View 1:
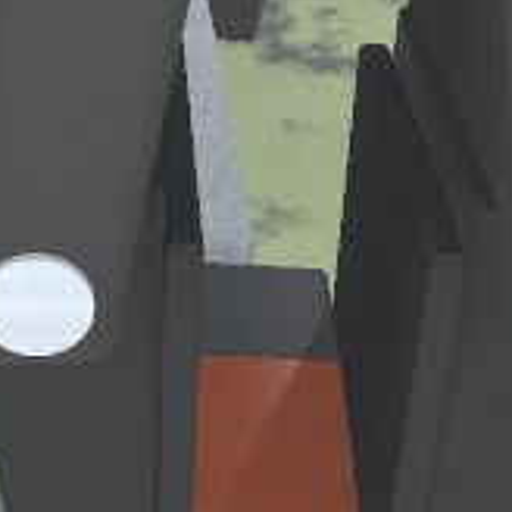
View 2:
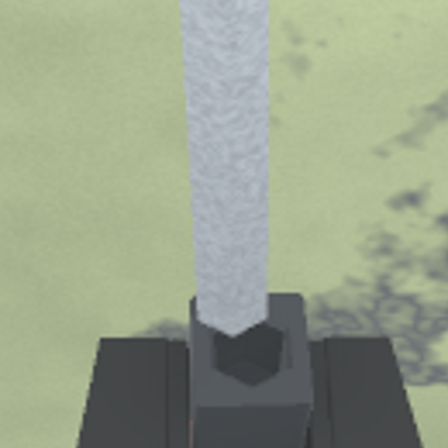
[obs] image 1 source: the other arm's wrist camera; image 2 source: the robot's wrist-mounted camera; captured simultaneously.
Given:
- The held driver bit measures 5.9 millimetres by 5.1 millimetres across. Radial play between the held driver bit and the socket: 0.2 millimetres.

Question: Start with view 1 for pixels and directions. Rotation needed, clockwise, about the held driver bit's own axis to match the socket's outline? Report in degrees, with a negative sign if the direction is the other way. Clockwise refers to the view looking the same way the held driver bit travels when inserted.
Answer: -2
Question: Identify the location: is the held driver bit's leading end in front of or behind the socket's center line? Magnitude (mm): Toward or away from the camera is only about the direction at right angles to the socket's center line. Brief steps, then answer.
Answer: View 1: tip at [215, 267], socket at [246, 324]
View 2: tip at [232, 305], socket at [250, 348]
Let g be the gap along the axis, d the offset away from view 1's camera, and s the offset to the right in view 1
s ≈ -1.7 mm
In view 1 it looks 3.9 mm out along the axis: 0.68 g - 0.74 d - 0.01 s = 3.9
In view 2 it looks 3.0 mm out along the axis: 0.51 g + 0.86 d + 0.02 s = 3.0
Solving: g = 5.8 mm, d = 0.1 mm
=> Behind, 0.1 mm
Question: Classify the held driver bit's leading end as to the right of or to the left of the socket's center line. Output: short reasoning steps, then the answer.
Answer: Tip at [215, 267], socket at [246, 324]
Gap along the axis ≈ 5.8 mm
Pushed straight in, it lands at [219, 327]
Its miss has a component of 27.9 px to the left
Scale that way ≈ 16.09 px/mm
Offset = 27.9 / 16.09 = 1.7 mm
=> Left
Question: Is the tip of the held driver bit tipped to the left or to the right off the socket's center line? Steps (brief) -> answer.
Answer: Tip at [215, 267]
10 mm back along its center line: [201, 178]
If it were straight, that would be at [209, 177]
The difference has a component of 8.4 px to the left
At about 14.5 px/mm, that's 8.4 / 14.5 = 0.6 mm
Its back end leans asin(0.6 / 10) = 3° that way, so its tip points to the right
=> Right
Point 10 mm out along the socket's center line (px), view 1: [239, 226]
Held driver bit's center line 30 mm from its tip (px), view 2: [225, 35]
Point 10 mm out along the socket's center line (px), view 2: [258, 277]
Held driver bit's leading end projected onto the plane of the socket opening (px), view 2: [228, 345]
